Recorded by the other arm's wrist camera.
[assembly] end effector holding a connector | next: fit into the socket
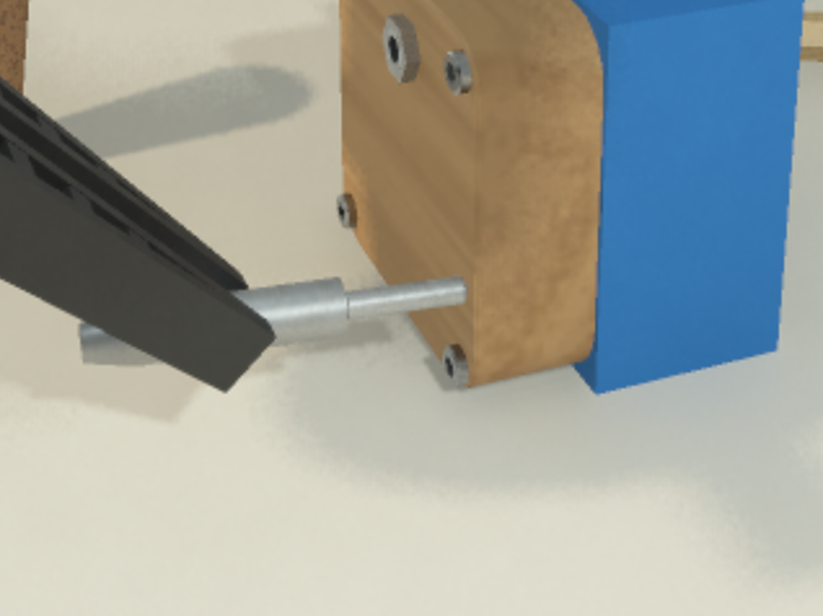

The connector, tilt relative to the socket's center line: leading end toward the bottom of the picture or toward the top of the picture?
Down
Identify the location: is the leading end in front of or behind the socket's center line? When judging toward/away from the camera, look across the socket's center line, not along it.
In front
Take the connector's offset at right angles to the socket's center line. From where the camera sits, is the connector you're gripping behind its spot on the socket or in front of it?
In front
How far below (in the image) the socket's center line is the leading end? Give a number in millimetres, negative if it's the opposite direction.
36.9
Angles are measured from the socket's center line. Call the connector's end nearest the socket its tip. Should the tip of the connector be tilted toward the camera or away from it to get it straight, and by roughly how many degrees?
Away from the camera, 5°
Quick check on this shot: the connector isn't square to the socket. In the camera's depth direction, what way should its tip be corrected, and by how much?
Away from the camera, 5°
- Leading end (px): [464, 289]
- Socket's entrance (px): [393, 49]
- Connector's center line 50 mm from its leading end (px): [113, 338]
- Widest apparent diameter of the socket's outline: 29 px
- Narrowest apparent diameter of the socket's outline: 9 px
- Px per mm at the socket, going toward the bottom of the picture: 6.4
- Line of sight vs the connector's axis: 76°
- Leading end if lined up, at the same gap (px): [378, 52]
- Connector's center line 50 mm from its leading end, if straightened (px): [120, 363]
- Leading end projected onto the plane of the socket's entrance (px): [480, 285]
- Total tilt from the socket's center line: 6°
